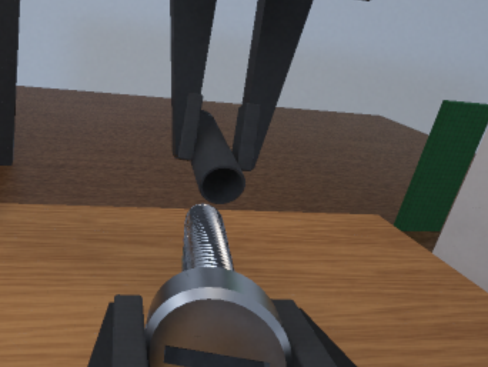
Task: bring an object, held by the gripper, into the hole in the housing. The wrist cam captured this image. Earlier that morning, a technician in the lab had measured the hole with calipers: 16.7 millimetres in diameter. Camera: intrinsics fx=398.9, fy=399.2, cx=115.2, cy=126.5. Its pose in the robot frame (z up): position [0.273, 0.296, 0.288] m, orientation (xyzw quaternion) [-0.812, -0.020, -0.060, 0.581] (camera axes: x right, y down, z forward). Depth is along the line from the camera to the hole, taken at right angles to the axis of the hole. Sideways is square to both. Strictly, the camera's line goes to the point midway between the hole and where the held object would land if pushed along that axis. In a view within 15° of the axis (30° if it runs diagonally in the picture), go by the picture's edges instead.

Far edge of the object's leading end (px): (208, 237)
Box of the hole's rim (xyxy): [202, 168, 242, 202]
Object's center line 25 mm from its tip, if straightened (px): (215, 264)
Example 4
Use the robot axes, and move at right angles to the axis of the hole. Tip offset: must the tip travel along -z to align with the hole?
No
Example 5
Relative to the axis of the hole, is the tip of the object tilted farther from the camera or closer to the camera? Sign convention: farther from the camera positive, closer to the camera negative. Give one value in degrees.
21
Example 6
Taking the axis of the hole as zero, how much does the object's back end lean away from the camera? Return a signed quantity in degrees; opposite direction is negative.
-21
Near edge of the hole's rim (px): (217, 169)
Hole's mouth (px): (222, 185)
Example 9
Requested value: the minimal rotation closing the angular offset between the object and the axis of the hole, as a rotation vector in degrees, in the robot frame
[17, -2, 12]
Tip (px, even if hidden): (203, 221)
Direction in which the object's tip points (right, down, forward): [0.19, -0.09, 0.98]
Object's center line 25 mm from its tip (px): (205, 243)
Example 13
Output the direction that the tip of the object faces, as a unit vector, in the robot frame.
[0.25, 0.95, -0.20]
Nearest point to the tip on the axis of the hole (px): (224, 191)
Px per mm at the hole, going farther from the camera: 2.0
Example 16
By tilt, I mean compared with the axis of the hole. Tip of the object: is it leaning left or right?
Right.
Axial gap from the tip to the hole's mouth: 5 mm
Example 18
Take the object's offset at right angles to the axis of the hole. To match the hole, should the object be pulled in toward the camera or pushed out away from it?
Pulled in
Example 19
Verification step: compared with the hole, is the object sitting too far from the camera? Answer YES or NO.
YES
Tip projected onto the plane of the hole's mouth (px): (201, 214)
